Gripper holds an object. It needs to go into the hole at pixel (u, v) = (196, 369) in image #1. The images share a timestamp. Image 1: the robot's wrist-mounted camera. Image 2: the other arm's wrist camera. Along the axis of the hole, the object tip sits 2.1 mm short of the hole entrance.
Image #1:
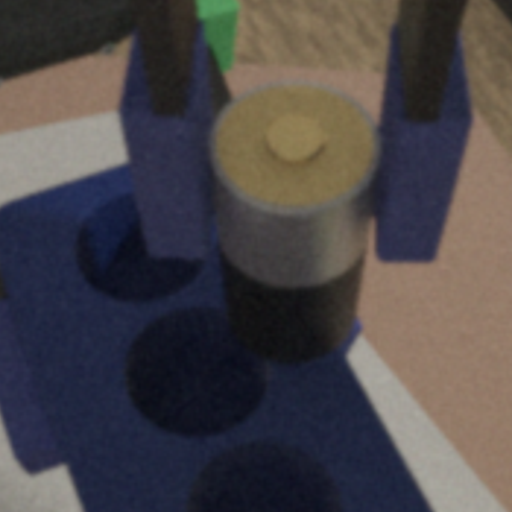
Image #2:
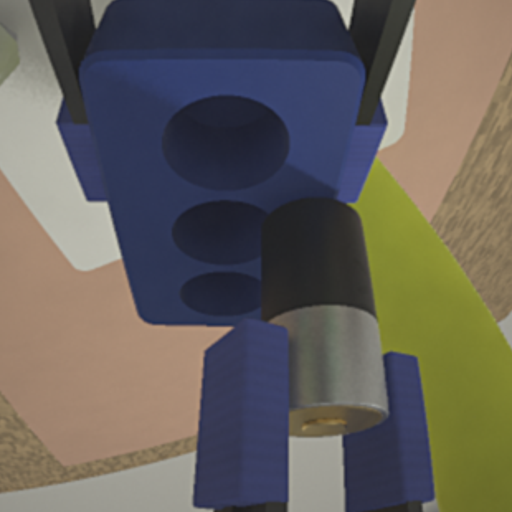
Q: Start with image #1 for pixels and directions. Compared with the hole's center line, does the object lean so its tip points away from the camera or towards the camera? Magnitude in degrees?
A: Away, 1°
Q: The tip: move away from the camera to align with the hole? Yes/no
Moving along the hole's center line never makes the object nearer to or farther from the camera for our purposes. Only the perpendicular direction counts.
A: No
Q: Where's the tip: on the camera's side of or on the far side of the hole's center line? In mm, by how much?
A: Far side, 13.4 mm
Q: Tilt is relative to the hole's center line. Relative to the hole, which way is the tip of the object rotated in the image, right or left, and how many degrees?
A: Right, 2 degrees
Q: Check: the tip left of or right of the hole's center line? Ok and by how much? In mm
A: Right, 18.1 mm
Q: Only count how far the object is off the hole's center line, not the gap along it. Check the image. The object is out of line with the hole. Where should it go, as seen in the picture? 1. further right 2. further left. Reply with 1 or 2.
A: 2
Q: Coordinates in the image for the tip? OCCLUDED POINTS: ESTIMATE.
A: [291, 304]
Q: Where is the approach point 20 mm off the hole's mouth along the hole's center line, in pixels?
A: [191, 318]
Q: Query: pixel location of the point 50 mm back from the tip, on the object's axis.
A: [295, 141]
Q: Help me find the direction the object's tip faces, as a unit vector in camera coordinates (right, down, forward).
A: [0.00, 0.60, 0.80]
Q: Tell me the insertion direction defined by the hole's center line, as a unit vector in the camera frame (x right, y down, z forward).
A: [-0.04, 0.62, 0.78]
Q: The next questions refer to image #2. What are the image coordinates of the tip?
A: [311, 229]
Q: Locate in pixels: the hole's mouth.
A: [224, 235]
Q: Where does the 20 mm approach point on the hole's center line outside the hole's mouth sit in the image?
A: [225, 301]
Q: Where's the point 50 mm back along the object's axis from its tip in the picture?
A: [324, 423]
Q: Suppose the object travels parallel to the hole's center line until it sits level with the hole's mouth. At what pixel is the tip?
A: [310, 223]
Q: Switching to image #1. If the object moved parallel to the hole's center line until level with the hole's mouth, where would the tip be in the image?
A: [290, 310]
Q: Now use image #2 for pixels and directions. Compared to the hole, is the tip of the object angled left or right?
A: Right.
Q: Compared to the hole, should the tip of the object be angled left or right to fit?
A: Left.
